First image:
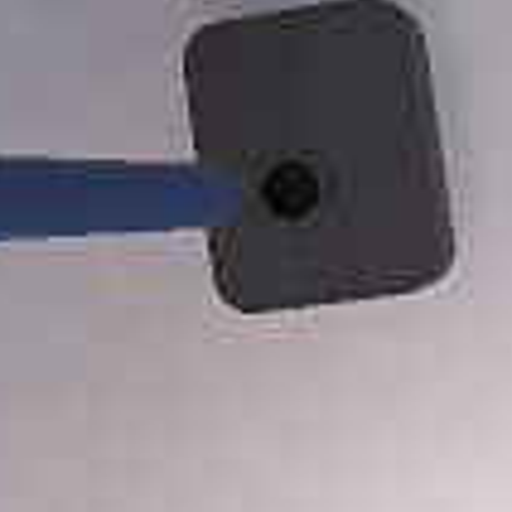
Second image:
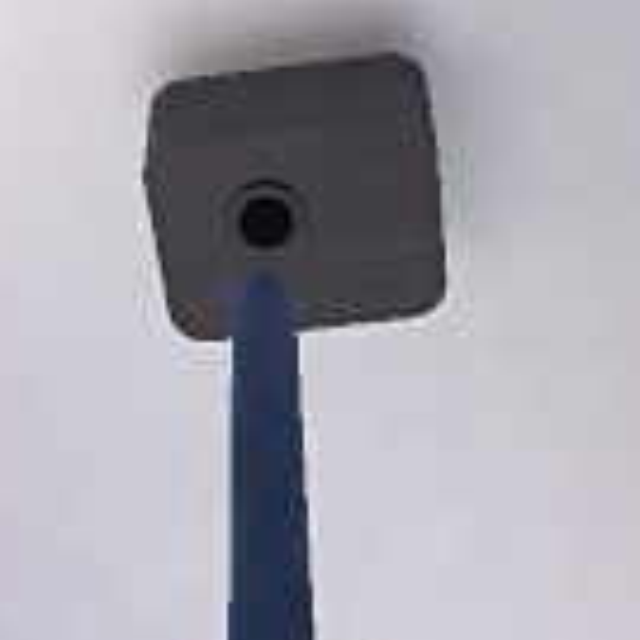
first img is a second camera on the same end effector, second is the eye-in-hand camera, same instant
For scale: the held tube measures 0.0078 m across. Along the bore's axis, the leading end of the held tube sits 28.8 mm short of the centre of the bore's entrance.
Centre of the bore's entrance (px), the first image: [290, 189]
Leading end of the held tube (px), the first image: [205, 195]
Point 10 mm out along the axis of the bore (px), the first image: [276, 190]
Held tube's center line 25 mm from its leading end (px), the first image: [124, 196]
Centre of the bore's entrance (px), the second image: [266, 222]
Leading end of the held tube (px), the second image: [263, 299]
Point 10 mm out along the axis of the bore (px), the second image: [267, 259]
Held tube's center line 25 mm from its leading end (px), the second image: [265, 387]
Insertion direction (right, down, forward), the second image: [-0.01, -0.69, 0.73]
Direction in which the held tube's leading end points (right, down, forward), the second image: [-0.02, -0.59, 0.81]
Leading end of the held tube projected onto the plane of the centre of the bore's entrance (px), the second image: [263, 189]
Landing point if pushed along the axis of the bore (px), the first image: [254, 193]

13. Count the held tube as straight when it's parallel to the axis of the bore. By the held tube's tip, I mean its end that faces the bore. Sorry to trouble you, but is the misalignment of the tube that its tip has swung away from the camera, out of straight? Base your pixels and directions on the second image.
Yes

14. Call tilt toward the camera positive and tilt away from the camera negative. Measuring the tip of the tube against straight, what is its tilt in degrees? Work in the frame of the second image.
-7°

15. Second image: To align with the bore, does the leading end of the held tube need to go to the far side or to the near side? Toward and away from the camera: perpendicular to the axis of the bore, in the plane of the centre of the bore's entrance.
Far side

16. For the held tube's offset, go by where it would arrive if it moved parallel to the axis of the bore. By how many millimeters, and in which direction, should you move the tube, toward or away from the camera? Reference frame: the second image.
5 mm away from the camera

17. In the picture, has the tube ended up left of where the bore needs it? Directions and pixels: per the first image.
Yes
